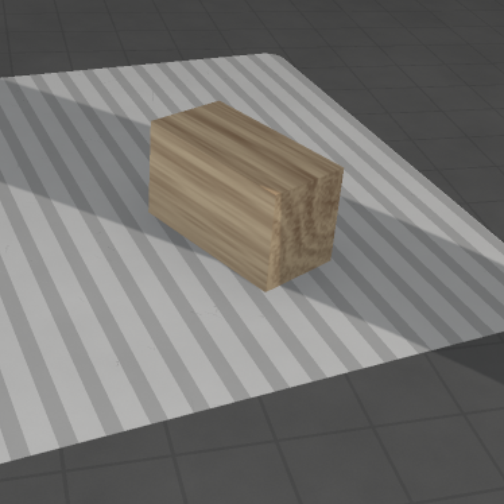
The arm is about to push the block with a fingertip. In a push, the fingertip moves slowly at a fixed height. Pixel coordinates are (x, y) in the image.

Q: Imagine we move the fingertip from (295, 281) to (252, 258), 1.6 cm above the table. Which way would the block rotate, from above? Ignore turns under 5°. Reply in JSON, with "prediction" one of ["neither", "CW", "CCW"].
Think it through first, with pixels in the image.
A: In the image, it goes mostly left.
The center of mass is at (241, 191). Projected to the push's height, it's at (239, 211).
The push's line passes below the center of mass.
Pushing left, below the center of mass, turns it clockwise.
Answer: {"prediction": "CW"}
